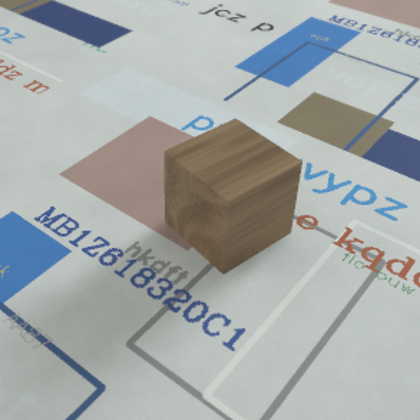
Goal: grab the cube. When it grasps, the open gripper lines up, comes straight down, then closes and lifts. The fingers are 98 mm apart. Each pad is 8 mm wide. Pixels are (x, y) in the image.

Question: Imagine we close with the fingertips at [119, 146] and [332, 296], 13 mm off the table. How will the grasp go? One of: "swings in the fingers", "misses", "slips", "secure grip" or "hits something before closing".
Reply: secure grip
